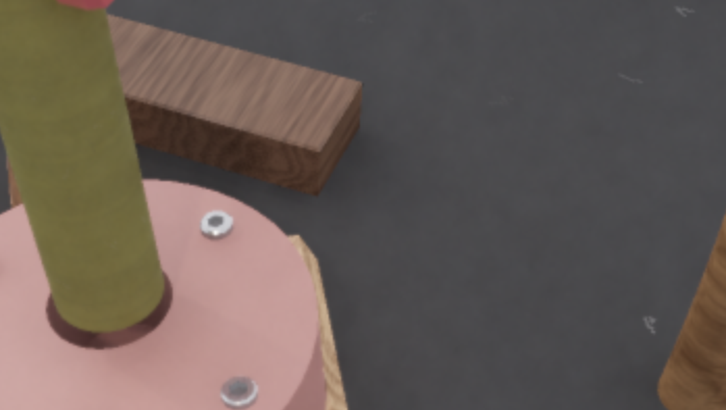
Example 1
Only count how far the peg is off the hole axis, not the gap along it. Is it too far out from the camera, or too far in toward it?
Too far in toward the camera, 3 mm.
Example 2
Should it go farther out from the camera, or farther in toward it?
Farther out from the camera, 3 mm.
